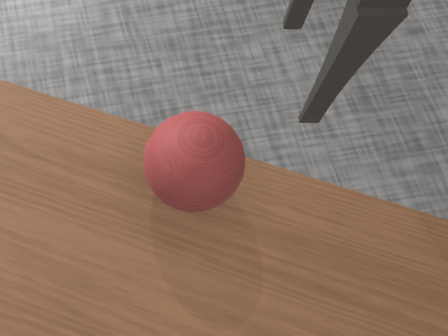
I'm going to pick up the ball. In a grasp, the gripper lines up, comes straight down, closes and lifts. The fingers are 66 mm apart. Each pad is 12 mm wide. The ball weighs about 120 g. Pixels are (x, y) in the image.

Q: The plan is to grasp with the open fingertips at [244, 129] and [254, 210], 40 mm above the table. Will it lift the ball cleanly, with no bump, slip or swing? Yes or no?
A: No
